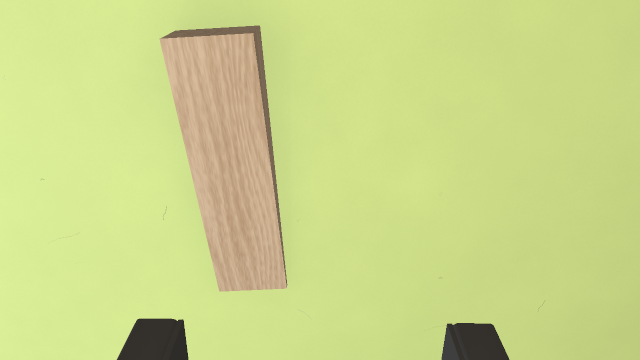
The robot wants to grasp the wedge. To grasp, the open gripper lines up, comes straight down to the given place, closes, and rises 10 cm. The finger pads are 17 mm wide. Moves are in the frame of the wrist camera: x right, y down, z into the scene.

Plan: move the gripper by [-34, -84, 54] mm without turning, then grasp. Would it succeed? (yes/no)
yes

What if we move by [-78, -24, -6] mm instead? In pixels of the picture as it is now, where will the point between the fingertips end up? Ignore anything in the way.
[8, 258]

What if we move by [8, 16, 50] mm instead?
[337, 344]
